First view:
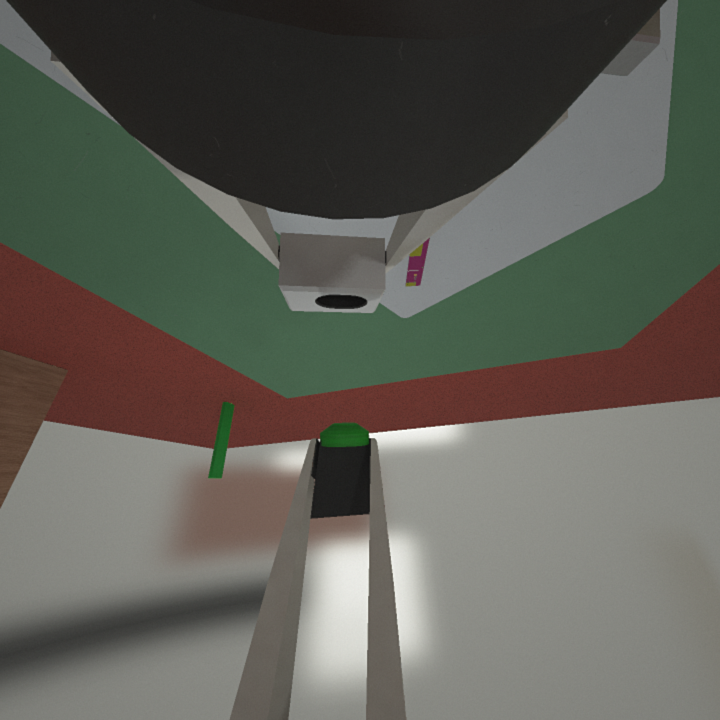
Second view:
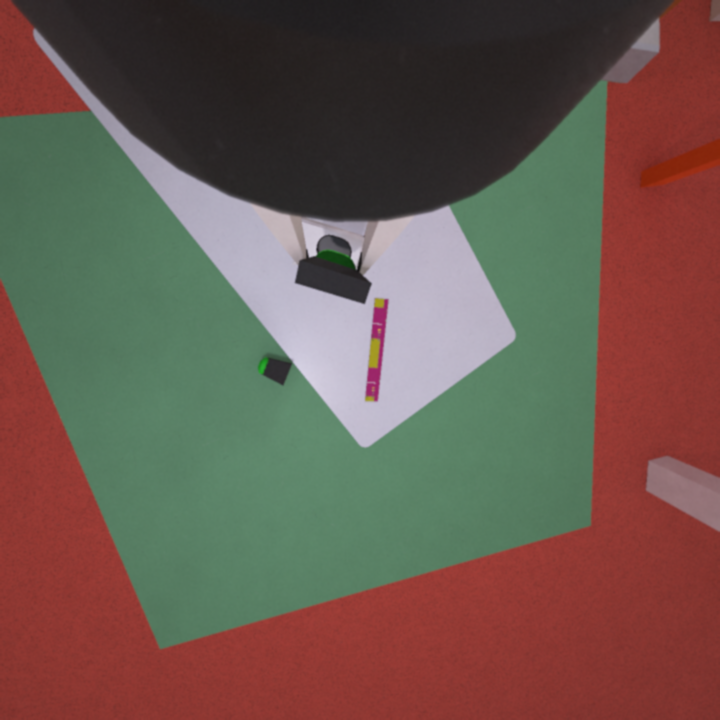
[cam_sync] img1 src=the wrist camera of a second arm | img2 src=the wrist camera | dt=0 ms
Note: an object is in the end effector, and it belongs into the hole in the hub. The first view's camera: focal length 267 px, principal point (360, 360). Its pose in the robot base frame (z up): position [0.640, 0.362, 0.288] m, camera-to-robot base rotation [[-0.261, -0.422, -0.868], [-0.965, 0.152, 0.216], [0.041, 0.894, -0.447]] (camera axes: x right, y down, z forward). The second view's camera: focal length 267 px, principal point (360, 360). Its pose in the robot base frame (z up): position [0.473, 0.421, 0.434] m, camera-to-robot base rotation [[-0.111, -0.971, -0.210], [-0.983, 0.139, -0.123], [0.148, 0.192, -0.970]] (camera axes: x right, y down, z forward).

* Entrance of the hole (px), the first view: (341, 302)
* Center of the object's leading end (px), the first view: (344, 423)
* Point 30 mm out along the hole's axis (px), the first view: (341, 352)
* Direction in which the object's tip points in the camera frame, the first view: [-0.02, -0.99, 0.15]
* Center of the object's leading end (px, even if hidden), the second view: (334, 267)
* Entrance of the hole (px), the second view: (334, 251)
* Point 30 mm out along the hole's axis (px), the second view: (333, 256)
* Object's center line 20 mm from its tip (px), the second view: (334, 273)
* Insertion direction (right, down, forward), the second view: [-0.06, -0.49, 0.87]
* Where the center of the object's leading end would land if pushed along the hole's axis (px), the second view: (336, 251)
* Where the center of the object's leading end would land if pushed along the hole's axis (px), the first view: (344, 302)
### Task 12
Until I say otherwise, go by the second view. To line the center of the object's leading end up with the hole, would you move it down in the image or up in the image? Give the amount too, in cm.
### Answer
0.07 cm up
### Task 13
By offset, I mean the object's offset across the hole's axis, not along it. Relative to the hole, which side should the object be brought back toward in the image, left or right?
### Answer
Left
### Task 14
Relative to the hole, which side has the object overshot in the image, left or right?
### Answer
Right
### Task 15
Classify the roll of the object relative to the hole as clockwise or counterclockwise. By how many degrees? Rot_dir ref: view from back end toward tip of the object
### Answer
2° clockwise
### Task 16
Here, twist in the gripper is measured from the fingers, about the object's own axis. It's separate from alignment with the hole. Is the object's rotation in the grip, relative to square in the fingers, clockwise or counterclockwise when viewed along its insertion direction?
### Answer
Clockwise
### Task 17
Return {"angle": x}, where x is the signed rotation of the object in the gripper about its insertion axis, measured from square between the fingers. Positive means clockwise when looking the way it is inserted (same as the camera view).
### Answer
{"angle": 15}
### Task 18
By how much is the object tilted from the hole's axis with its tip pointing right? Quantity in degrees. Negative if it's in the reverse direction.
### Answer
-1
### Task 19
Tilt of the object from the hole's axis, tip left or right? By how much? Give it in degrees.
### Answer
1° left
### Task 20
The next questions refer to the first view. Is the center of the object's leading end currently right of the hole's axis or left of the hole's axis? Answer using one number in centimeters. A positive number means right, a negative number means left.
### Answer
+0.20
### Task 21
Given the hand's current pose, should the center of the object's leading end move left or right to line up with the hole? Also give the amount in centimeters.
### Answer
0.20 cm left
